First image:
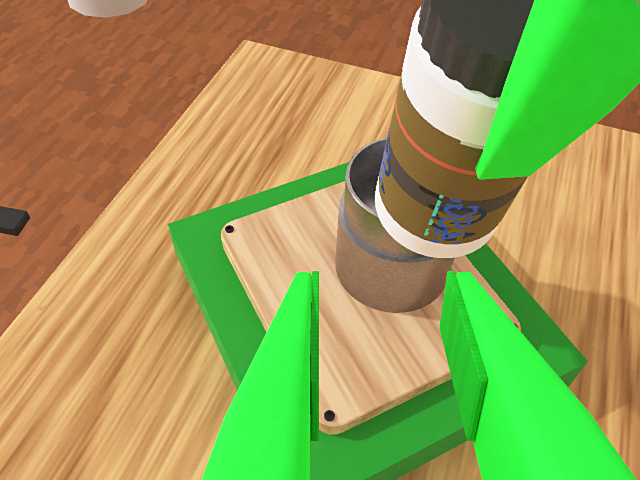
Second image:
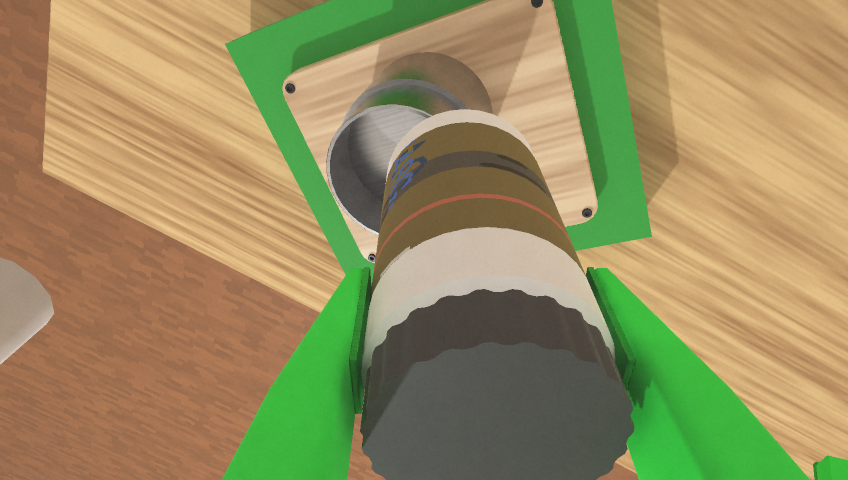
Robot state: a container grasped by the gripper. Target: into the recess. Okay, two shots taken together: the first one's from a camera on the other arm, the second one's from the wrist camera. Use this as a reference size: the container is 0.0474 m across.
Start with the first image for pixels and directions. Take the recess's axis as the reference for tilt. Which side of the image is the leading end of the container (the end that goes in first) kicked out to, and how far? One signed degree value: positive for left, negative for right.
3.8°
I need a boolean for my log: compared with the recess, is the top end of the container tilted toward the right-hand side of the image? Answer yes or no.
yes
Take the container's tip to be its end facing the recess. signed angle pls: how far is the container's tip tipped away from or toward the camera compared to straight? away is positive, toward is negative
+9.9°
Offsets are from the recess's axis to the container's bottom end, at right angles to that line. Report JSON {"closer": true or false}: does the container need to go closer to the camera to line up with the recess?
{"closer": false}
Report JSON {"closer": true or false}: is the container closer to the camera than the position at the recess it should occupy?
{"closer": true}
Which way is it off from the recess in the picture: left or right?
Right
